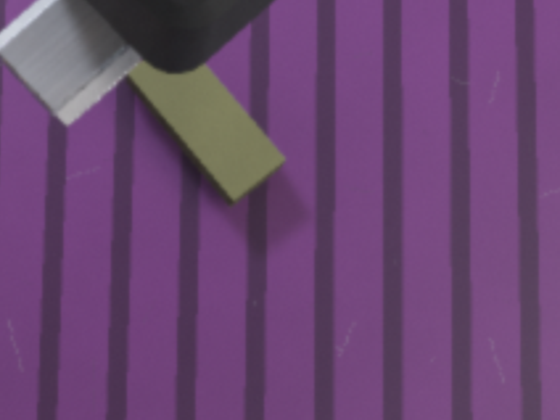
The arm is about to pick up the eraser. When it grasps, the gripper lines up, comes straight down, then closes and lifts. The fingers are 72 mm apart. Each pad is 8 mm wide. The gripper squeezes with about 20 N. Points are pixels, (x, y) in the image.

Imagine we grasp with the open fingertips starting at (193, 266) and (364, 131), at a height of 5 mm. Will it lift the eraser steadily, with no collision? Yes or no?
No
